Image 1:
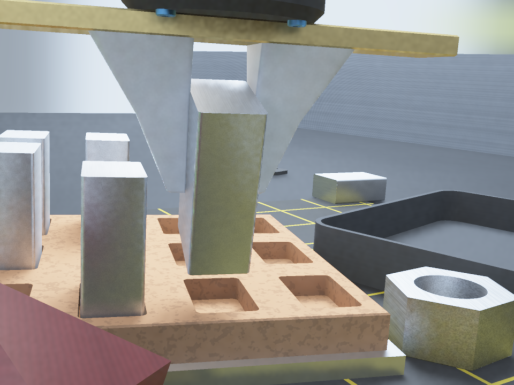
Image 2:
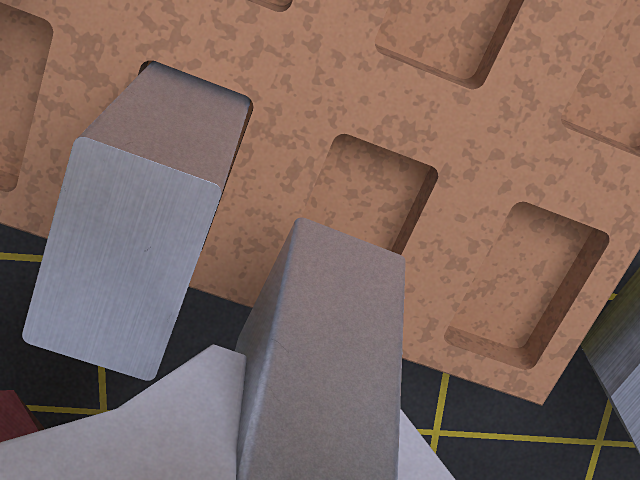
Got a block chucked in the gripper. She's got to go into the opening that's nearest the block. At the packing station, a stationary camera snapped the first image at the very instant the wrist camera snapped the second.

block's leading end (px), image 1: [211, 247]
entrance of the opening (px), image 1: [219, 293]
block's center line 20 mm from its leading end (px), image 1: [216, 188]
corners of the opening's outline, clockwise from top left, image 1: [182, 279], [237, 277], [260, 310], [196, 313]
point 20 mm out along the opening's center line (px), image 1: [222, 233]
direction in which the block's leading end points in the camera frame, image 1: [-0.10, 0.90, 0.43]
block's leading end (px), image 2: [316, 302]
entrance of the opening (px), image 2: [355, 229]
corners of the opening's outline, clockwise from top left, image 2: [337, 130], [442, 170], [371, 317], [273, 284]
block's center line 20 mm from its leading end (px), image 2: [300, 400]
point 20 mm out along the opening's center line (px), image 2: [361, 281]
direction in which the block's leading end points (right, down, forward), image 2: [0.11, -0.62, 0.78]
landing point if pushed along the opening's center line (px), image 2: [316, 254]
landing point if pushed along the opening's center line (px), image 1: [209, 302]

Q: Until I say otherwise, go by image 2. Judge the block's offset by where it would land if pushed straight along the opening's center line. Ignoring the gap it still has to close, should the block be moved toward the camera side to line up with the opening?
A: Yes

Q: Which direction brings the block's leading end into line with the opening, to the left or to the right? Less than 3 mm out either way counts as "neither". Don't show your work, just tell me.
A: right

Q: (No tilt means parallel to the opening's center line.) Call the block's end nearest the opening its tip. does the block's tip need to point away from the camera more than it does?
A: yes

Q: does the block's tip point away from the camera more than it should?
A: no

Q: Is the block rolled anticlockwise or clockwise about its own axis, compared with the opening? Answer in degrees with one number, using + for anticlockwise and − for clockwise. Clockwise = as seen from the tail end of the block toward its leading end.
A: -1

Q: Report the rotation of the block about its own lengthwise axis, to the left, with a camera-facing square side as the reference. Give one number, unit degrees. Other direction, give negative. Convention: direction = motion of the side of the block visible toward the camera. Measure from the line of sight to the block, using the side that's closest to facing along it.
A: -15

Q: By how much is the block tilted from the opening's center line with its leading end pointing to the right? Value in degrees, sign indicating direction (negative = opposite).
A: 7

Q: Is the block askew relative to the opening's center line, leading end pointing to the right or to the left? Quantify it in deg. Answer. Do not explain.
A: 7 deg right

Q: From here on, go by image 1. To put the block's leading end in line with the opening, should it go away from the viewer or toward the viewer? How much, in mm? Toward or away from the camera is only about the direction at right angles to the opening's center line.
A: 7.9 mm away

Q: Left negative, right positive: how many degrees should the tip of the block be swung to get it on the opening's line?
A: 2°

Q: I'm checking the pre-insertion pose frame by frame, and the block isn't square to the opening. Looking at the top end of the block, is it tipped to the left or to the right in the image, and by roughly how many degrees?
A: To the right, about 2°
